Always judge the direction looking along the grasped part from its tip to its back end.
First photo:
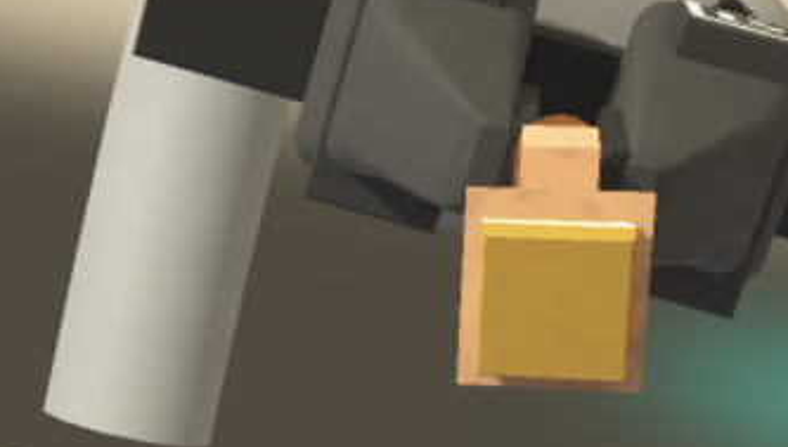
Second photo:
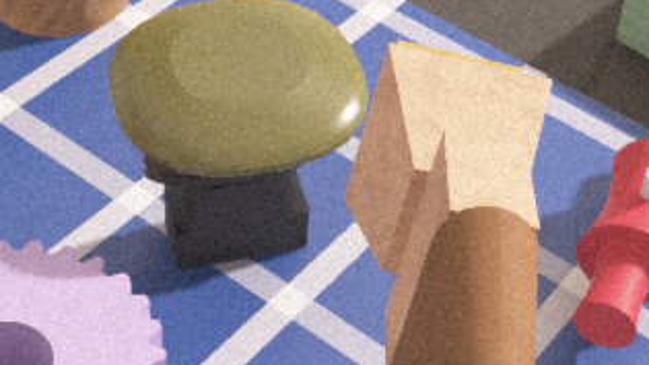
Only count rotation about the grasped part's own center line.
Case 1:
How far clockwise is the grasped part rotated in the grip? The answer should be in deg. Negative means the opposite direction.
-14
